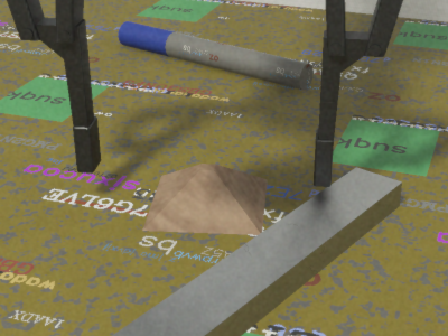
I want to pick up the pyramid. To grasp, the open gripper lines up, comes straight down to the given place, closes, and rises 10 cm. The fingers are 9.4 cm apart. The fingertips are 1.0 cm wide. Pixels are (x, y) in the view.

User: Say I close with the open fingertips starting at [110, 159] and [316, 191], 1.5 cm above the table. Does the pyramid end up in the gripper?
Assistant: No
